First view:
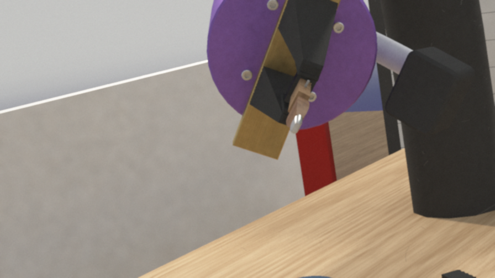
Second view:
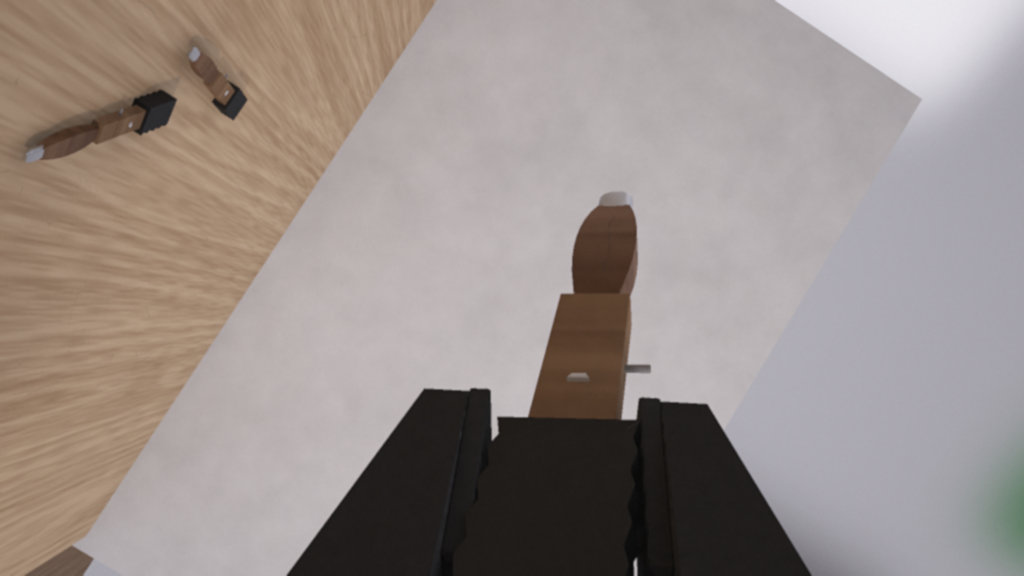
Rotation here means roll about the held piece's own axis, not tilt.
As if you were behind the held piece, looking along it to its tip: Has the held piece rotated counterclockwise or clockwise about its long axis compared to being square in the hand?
Counterclockwise
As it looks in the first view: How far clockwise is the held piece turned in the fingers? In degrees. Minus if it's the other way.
6
